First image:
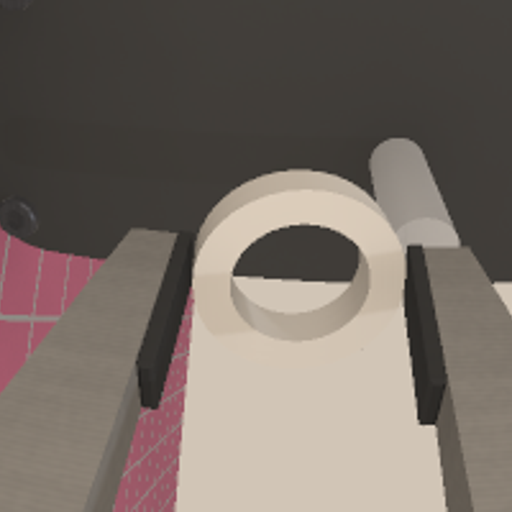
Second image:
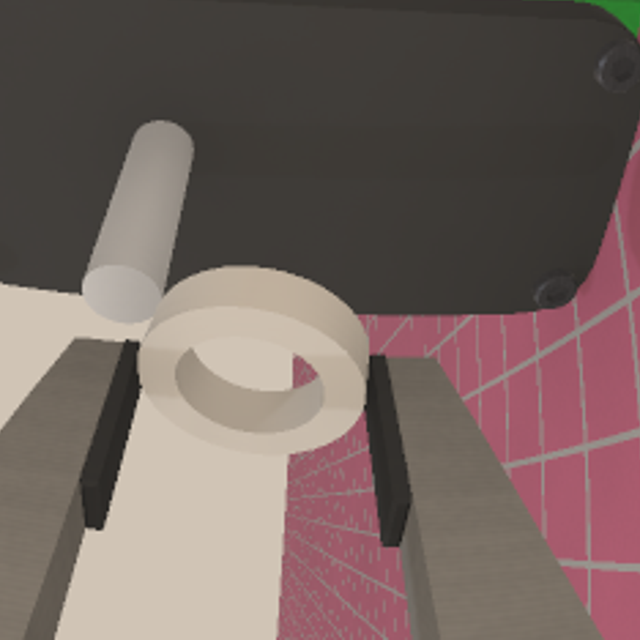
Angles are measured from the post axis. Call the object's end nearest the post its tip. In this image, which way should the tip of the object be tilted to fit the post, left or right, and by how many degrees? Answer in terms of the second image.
Left, 7 degrees

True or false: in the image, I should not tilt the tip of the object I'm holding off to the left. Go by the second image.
False

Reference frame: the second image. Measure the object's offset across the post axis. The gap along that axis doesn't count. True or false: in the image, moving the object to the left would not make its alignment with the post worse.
True
